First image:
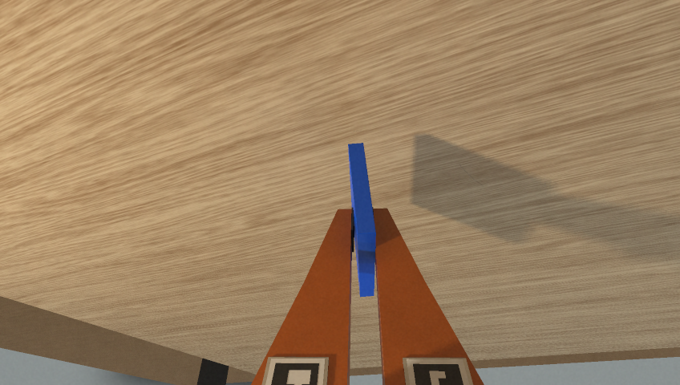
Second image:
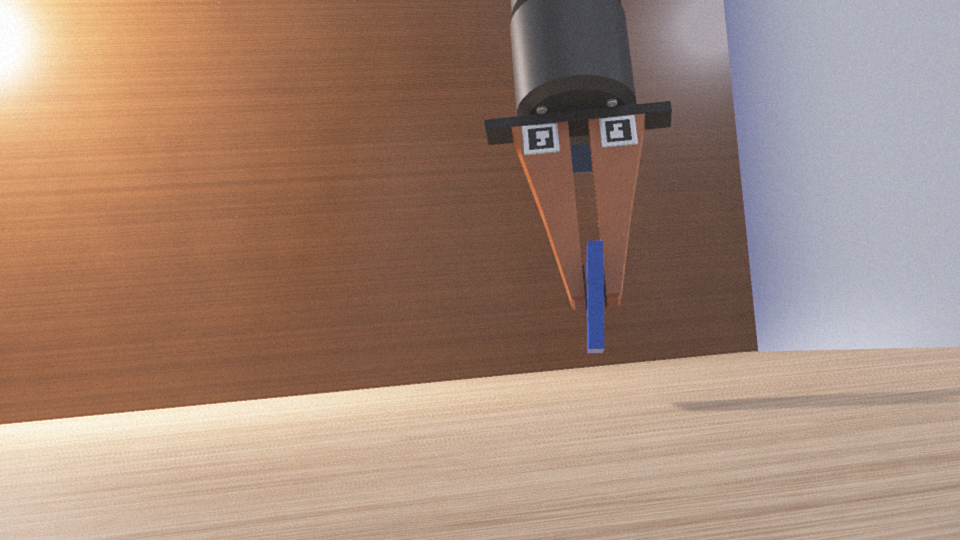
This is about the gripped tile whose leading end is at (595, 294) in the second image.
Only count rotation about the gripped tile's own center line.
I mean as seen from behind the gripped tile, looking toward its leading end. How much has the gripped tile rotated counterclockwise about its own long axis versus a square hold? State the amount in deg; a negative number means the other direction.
5

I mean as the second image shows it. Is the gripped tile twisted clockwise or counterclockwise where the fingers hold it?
Clockwise

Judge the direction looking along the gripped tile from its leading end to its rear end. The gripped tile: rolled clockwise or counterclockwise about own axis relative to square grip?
Clockwise

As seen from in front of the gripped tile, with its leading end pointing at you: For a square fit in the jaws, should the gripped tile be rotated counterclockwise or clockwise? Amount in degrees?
Counterclockwise, 5 degrees
